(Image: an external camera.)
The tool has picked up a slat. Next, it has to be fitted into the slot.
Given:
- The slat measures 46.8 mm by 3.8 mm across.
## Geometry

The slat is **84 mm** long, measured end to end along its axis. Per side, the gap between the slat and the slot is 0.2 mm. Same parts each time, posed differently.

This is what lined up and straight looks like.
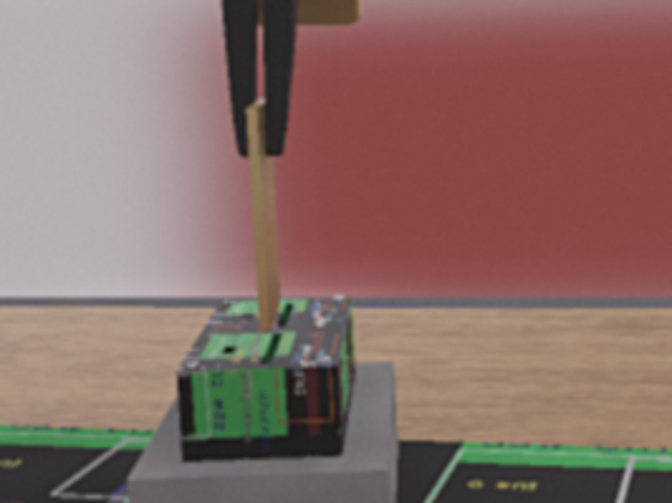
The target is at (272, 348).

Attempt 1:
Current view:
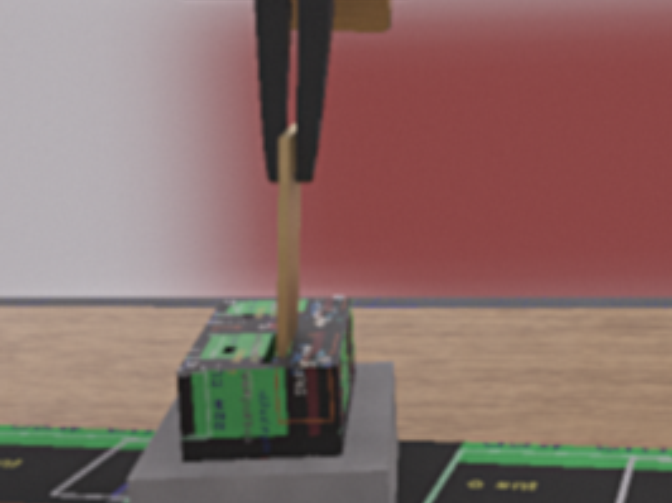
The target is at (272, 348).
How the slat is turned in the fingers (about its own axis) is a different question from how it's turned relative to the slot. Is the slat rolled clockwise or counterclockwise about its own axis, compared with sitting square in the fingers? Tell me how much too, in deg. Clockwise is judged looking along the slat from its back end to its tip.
0°
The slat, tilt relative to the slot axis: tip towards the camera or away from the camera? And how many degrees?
1° away
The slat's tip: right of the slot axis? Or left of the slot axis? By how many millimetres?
6.1 mm right
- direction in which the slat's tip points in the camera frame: [-0.03, 0.99, 0.15]

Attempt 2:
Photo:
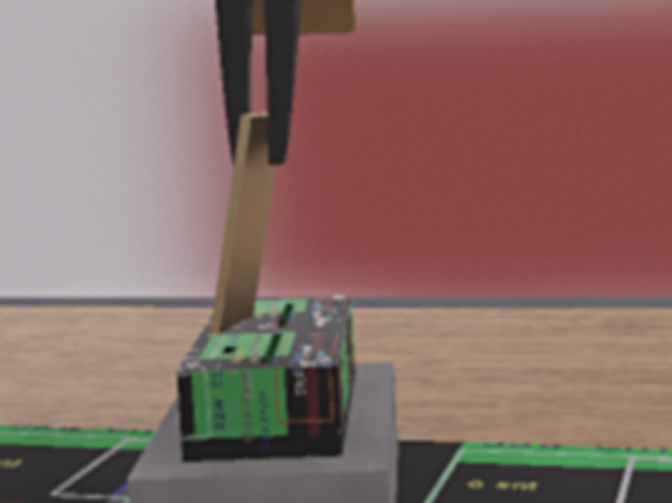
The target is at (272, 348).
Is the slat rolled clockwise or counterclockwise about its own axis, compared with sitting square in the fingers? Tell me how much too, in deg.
10° clockwise
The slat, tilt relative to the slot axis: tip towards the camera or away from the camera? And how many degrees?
0°
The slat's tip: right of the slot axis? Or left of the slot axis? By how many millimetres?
15.0 mm left
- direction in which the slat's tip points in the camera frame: [-0.16, 0.98, 0.11]

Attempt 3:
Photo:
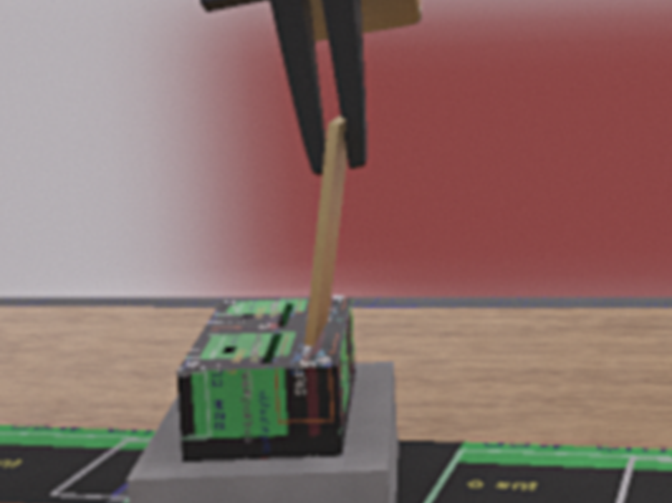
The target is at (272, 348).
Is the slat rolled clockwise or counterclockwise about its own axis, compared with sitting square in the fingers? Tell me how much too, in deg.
0°
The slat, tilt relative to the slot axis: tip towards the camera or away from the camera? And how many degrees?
1° away
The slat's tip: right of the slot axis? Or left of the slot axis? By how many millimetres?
17.6 mm right
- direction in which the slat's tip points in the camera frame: [-0.11, 0.98, 0.13]

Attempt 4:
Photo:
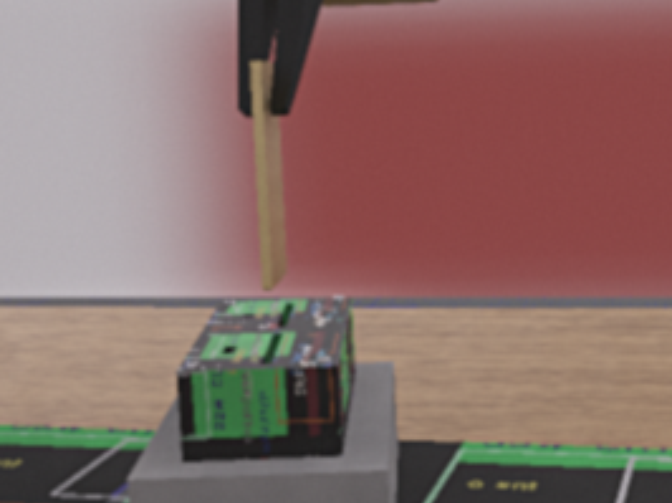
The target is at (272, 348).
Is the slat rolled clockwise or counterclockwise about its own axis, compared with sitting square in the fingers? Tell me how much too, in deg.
17° counterclockwise
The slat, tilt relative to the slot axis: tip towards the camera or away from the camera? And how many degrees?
4° towards
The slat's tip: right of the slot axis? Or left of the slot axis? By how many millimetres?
2.5 mm right
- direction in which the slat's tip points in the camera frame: [0.05, 1.00, 0.07]

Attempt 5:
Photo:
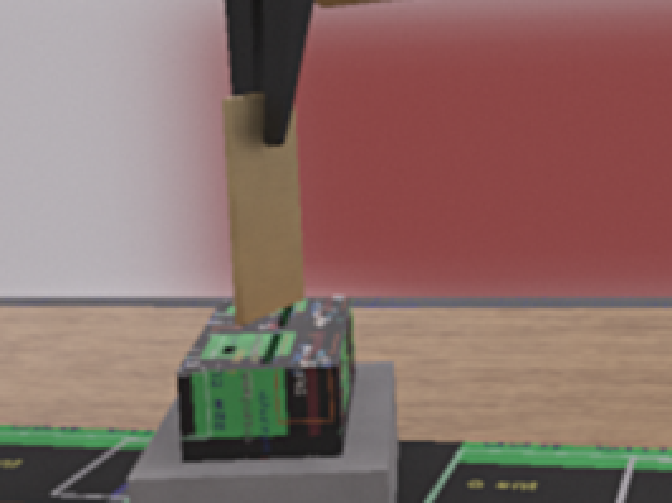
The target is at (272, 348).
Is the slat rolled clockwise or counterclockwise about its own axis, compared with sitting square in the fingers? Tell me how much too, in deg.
3° clockwise
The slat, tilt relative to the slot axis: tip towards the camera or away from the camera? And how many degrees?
0°
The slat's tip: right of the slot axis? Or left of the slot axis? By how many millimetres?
0.4 mm right
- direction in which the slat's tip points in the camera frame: [0.04, 0.99, 0.13]
